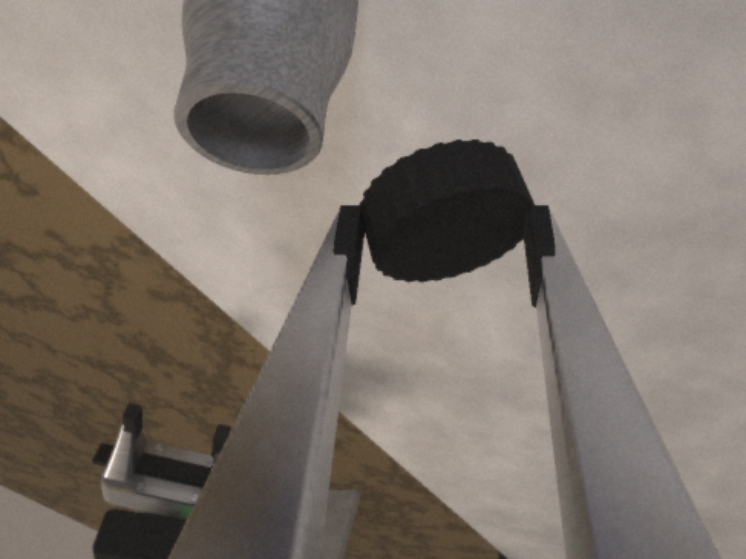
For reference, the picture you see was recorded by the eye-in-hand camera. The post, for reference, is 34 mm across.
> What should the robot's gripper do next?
Tilt the gripped part's rear end 16° to the left and 3° away from the viewer, pivoting on its leading end. Shift the gripped part 45.9 mm to the left and 5.0 mm toward the viewer. Then push it straight on.
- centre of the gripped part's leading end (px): (439, 194)
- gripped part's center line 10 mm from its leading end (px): (451, 228)
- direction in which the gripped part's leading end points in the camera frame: [-0.26, -0.83, 0.49]
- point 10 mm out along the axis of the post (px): (242, 169)
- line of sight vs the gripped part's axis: 58°
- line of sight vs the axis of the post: 53°
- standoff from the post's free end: 7.5 mm
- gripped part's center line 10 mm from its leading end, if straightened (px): (438, 229)
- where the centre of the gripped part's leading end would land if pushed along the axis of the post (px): (439, 168)
